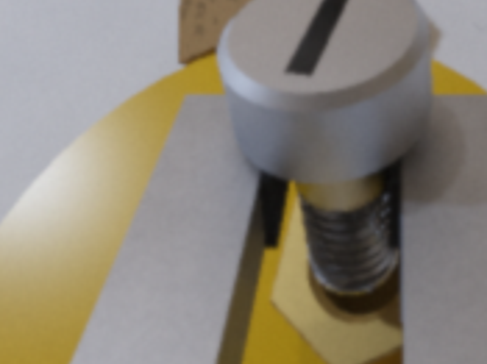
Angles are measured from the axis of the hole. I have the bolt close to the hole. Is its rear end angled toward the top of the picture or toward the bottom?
Top
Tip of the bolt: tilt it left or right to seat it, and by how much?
Right by 7°
